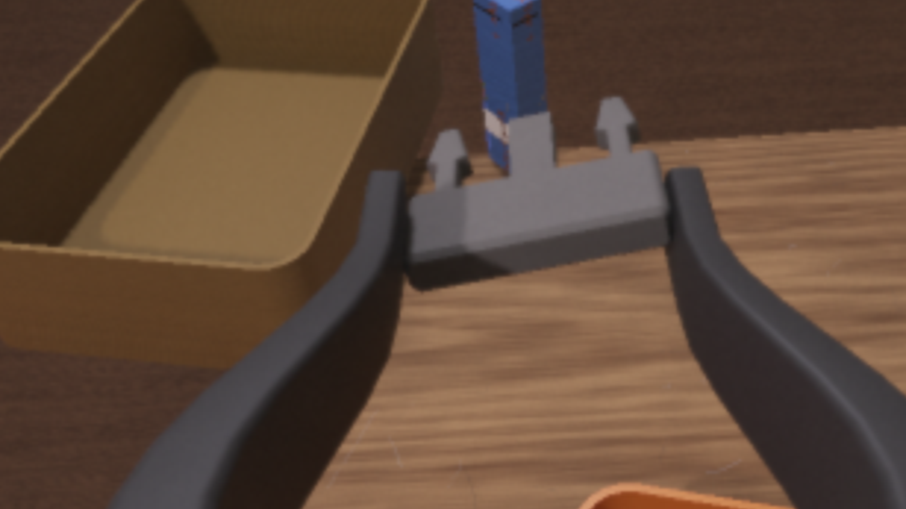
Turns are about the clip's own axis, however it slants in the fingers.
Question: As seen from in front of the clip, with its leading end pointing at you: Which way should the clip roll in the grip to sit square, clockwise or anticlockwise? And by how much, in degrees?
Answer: anticlockwise, 13°
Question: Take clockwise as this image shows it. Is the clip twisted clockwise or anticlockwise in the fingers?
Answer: anticlockwise
